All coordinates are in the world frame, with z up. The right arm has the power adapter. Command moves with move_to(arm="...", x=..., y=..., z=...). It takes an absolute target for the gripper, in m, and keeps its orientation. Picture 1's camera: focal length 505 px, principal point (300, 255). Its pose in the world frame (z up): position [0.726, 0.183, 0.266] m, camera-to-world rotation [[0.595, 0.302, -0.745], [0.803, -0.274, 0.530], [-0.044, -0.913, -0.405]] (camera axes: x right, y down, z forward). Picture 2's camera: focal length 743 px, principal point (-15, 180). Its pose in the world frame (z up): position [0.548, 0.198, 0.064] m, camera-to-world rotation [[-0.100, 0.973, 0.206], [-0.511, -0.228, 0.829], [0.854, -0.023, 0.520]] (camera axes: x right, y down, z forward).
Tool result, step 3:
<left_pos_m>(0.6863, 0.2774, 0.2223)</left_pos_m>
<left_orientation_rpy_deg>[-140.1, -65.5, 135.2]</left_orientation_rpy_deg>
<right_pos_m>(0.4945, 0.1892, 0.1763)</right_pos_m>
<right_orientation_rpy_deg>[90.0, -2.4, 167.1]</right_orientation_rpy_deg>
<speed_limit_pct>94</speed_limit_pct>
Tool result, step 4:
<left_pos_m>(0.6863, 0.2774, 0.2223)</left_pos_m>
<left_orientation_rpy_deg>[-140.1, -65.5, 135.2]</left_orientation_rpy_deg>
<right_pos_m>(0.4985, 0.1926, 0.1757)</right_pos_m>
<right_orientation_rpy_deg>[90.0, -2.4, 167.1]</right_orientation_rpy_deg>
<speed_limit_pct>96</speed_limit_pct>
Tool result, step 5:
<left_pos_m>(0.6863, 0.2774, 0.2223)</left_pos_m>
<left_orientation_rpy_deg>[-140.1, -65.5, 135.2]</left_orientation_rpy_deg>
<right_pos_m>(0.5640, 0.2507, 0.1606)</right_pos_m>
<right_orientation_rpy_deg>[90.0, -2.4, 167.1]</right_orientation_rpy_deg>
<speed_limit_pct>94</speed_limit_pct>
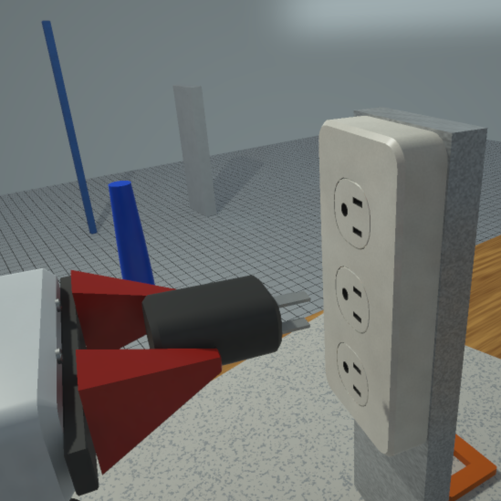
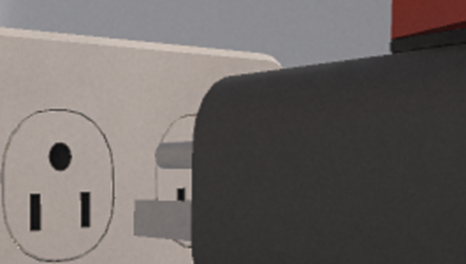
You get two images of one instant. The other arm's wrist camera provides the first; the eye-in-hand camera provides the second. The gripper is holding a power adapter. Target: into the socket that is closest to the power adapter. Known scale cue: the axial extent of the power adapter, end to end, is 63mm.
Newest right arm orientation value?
[90.0, -2.4, 167.1]
